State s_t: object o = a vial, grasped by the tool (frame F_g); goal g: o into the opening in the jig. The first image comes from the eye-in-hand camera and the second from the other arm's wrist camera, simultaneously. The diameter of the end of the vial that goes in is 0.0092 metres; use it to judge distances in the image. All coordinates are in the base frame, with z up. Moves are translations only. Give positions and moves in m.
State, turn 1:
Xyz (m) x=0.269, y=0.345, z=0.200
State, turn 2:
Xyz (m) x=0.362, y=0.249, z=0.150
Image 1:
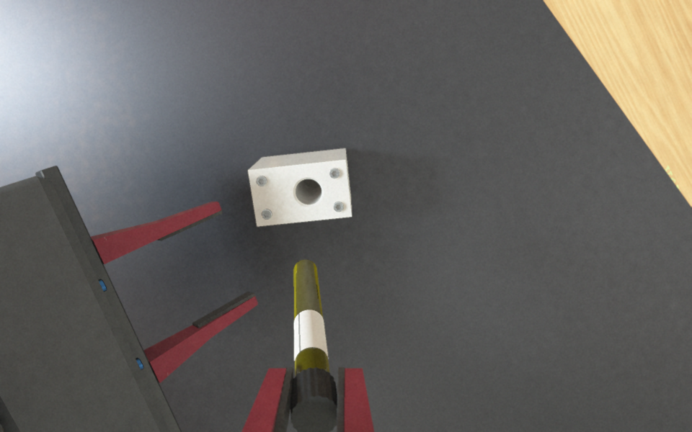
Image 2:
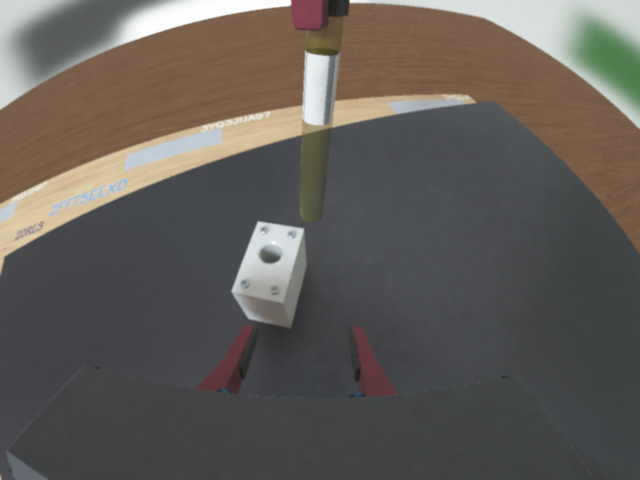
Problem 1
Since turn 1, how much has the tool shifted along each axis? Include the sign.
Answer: x=0.093, y=-0.096, z=-0.050

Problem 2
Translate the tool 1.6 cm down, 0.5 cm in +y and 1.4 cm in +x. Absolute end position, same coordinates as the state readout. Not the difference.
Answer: x=0.376, y=0.254, z=0.134
